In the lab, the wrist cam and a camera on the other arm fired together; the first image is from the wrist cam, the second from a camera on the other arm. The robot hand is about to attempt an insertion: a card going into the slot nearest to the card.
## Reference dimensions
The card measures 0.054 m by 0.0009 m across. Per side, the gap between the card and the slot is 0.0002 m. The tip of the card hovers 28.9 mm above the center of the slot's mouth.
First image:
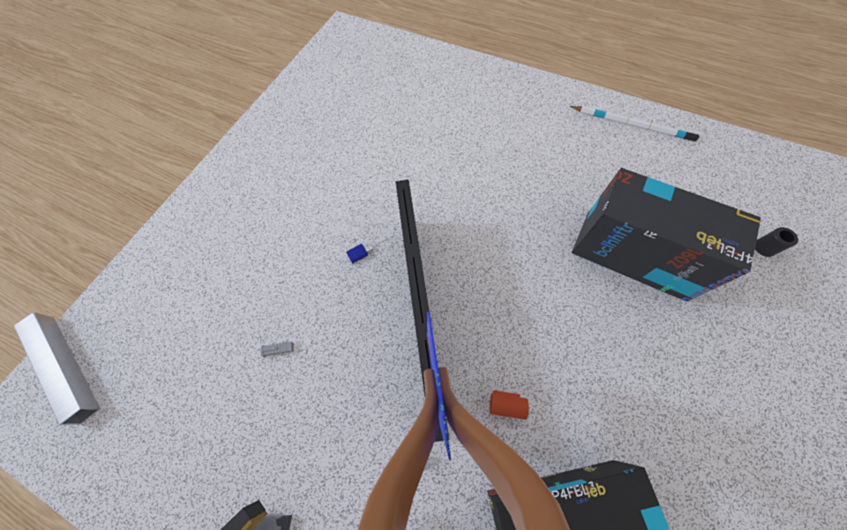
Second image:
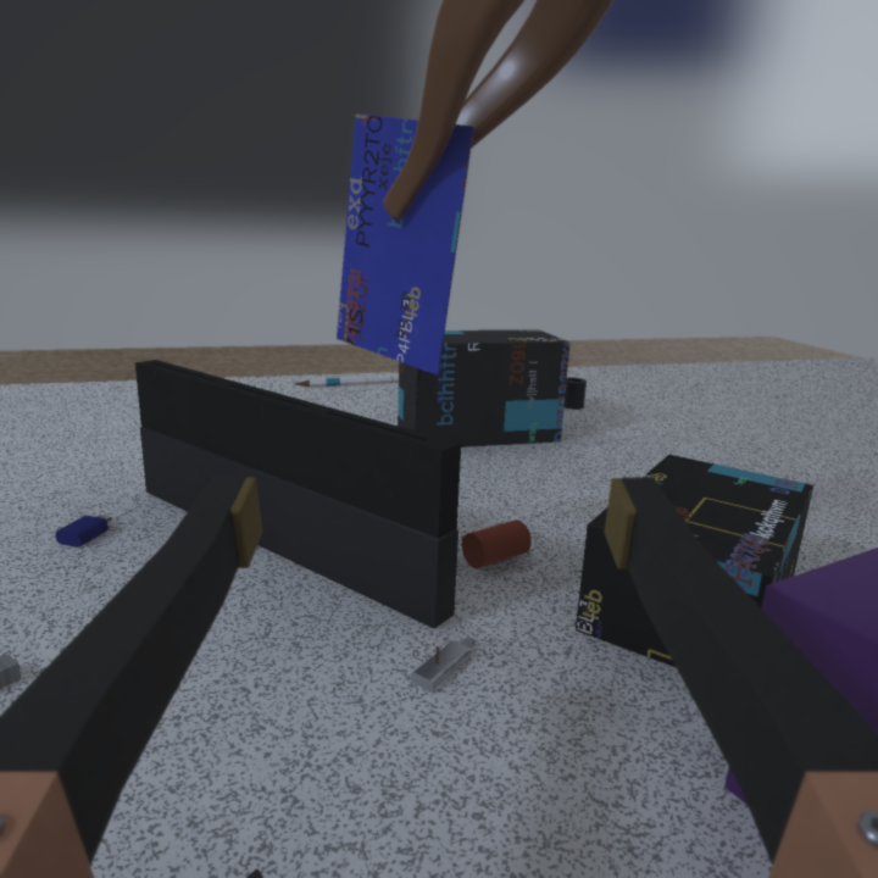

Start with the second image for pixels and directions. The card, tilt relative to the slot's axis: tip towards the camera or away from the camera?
away
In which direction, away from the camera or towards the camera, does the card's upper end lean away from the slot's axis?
towards
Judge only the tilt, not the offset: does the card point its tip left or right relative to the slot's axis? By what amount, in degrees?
left, 5°
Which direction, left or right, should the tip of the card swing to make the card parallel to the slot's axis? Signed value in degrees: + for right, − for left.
5
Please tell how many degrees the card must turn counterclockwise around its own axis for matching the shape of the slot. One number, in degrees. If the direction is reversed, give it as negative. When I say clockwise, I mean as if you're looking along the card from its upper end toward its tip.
0
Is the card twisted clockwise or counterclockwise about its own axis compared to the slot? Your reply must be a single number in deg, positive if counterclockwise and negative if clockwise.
0
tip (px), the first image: (434, 378)
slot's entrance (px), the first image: (431, 378)
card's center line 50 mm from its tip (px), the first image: (436, 380)
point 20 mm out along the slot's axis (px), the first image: (430, 375)
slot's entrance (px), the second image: (374, 425)
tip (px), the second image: (384, 356)
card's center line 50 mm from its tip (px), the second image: (399, 225)
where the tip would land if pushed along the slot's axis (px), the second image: (383, 426)
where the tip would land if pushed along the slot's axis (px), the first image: (434, 382)
